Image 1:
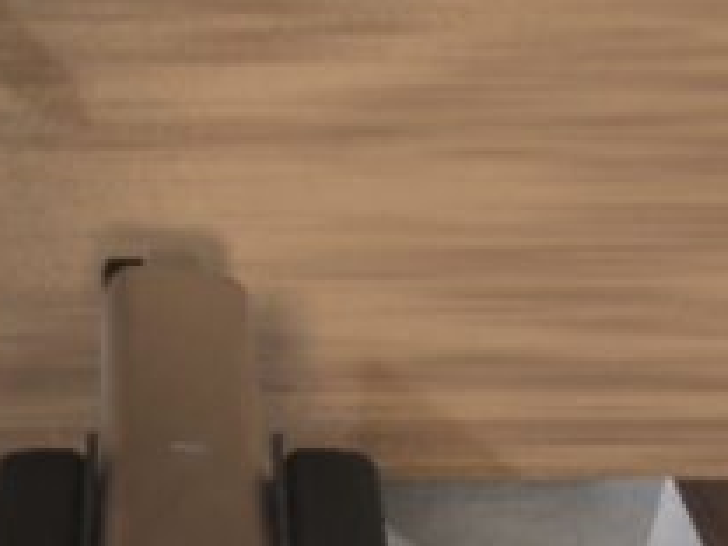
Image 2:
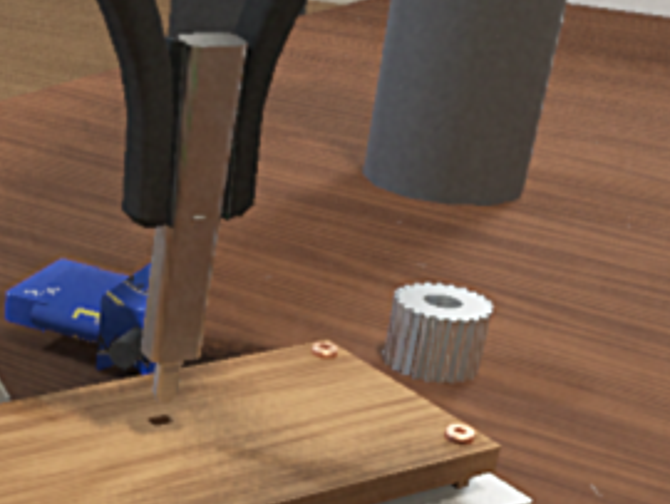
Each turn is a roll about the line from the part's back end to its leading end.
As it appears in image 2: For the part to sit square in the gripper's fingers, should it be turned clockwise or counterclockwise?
counterclockwise
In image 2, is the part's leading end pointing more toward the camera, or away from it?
away
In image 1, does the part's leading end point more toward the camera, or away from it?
away
